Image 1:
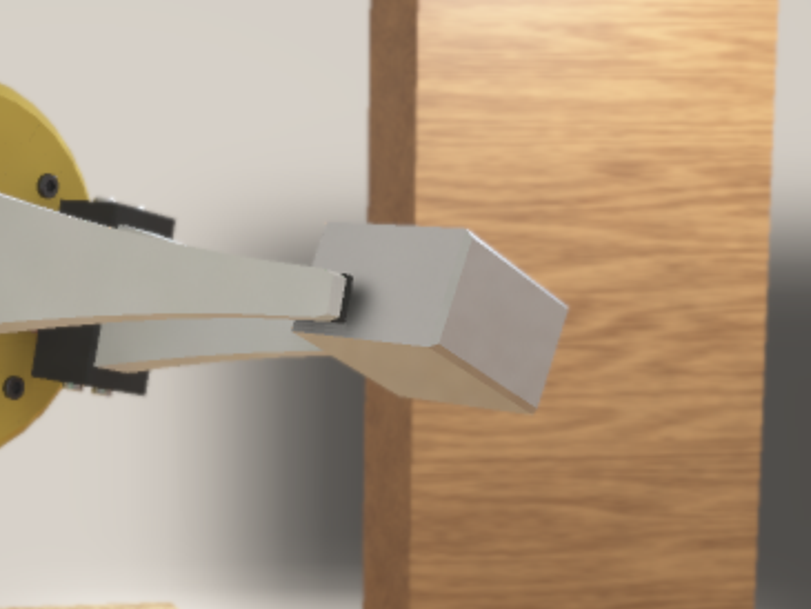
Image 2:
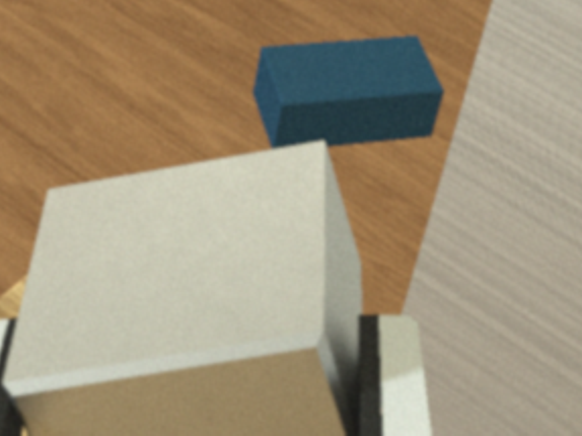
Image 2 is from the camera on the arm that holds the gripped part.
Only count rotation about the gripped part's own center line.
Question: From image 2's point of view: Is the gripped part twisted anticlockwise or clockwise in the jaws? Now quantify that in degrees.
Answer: 12 degrees anticlockwise
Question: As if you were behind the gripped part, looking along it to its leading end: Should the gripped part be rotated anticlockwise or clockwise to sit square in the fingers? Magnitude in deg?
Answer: 12 degrees clockwise
